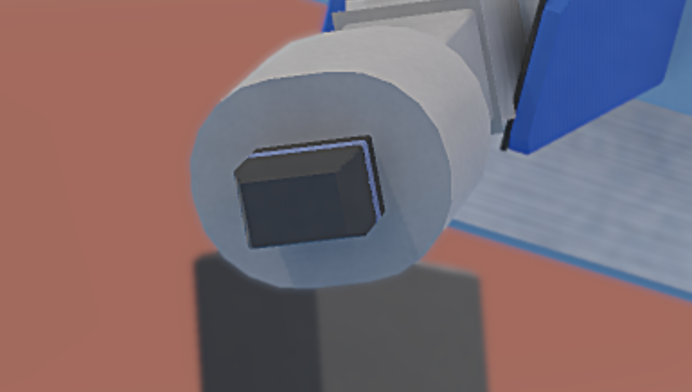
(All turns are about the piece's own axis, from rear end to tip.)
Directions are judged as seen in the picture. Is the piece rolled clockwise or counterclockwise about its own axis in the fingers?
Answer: Counterclockwise
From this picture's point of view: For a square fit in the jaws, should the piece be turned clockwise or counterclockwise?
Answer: Clockwise
